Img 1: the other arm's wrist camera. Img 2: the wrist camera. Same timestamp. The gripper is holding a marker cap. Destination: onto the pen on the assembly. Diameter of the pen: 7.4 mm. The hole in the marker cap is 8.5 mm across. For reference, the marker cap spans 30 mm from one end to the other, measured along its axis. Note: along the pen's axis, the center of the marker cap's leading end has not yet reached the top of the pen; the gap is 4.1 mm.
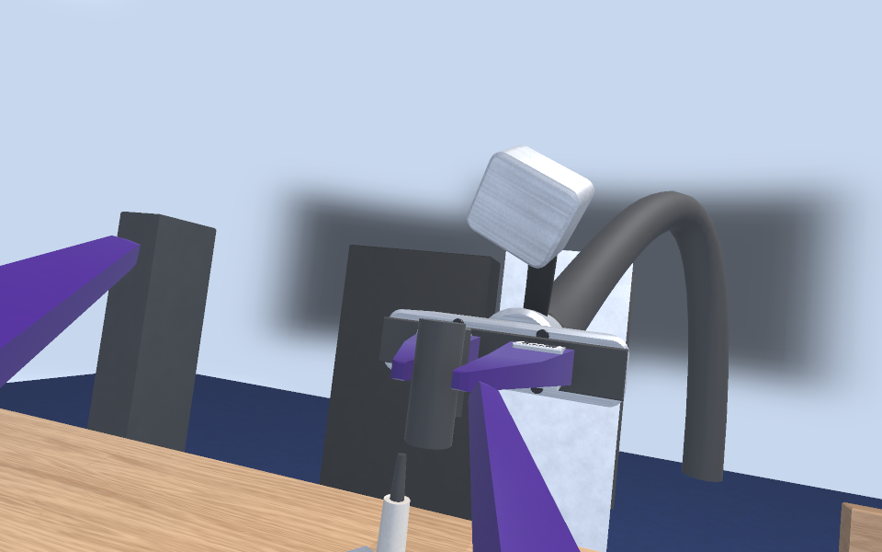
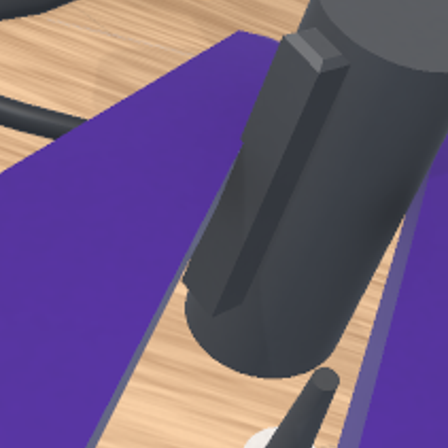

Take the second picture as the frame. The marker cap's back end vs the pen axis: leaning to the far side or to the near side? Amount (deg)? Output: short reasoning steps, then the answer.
Leading end at (264, 315)
30 mm back along its center line: (406, 13)
If it were straight, that would be at (408, 15)
The difference has a component of 0.2 px to the far side
At about 8.41 px/mm, that's 0.2 / 8.41 = 0.0 mm
Its back end leans asin(0.0 / 30) = 0° that way
Final answer: 0°
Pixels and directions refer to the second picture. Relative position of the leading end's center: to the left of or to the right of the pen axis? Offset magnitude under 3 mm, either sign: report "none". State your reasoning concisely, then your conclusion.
Leading end at (264, 315), pen at (326, 378)
Gap along the axis ≈ 4.1 mm
Pushed straight on, it lands at (248, 349)
Its miss has a component of 82.8 px left
Scale that way ≈ 12.88 px/mm
Offset = 82.8 / 12.88 = 6.4 mm
Final answer: left
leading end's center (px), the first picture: (427, 443)
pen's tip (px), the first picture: (402, 454)
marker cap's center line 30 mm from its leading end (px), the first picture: (442, 322)
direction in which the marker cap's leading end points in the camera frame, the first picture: [-0.12, 0.99, -0.06]
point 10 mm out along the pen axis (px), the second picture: (370, 295)
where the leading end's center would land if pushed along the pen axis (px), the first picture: (425, 459)
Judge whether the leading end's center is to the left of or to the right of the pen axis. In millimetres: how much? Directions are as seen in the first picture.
right, 6.0 mm
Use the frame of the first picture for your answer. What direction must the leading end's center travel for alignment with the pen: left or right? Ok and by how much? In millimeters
left, 6.0 mm
